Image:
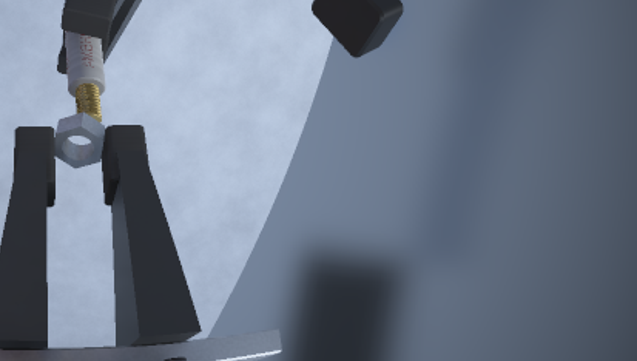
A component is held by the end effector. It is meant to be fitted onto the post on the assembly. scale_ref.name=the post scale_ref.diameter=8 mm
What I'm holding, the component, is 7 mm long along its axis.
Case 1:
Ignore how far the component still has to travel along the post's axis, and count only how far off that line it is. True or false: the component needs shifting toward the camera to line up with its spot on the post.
False
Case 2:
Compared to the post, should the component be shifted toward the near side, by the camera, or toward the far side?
Toward the far side, 11.7 mm.
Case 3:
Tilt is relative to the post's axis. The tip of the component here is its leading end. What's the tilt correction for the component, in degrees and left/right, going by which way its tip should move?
7.3° left
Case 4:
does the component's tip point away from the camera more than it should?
yes
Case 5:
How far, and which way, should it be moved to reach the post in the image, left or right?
2.8 mm right
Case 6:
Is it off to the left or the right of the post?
left
